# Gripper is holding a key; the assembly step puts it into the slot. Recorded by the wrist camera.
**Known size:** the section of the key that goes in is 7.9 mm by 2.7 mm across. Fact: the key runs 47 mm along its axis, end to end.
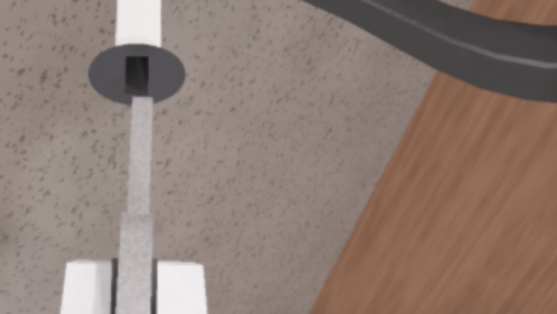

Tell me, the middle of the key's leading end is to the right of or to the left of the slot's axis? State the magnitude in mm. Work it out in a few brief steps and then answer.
Tip at [142, 103], slot at [136, 75]
Gap along the axis ≈ 5.8 mm
Pushed straight in, it lands at [143, 68]
Its miss has a component of 6.7 px right
Scale that way ≈ 7.07 px/mm
Offset = 6.7 / 7.07 = 0.9 mm
Answer: right, 0.9 mm

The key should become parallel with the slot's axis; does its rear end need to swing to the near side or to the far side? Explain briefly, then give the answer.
Tip at [142, 103]
30 mm back along its center line: [135, 284]
If it were straight, that would be at [138, 299]
The difference has a component of 12.8 px to the near side
At about 3.44 px/mm, that's 12.8 / 3.44 = 3.7 mm
Its rear end leans asin(3.7 / 30) = 7° that way, so its tip points to the far side
Answer: far side

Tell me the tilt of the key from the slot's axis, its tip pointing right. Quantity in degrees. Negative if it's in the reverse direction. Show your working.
Tip at [142, 103]
30 mm back along its center line: [135, 284]
If it were straight, that would be at [138, 299]
The difference has a component of 3.6 px left
At about 7.96 px/mm, that's 3.6 / 7.96 = 0.5 mm
Its rear end leans asin(0.5 / 30) = 1° that way, so its tip points right
Answer: 1

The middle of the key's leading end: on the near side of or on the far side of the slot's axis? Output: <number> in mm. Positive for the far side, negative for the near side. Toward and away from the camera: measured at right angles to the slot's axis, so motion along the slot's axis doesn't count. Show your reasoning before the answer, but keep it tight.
Tip at [142, 103], slot at [136, 75]
Gap along the axis ≈ 5.8 mm
Pushed straight in, it lands at [143, 68]
Its miss has a component of 7.3 px to the near side
Scale that way ≈ 4.52 px/mm
Offset = 7.3 / 4.52 = 1.6 mm
Answer: -1.6

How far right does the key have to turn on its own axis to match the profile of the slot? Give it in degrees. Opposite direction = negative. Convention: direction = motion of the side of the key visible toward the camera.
0
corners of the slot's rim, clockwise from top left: [125, 55], [149, 56], [147, 94], [124, 93]
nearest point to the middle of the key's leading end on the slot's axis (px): [135, 109]
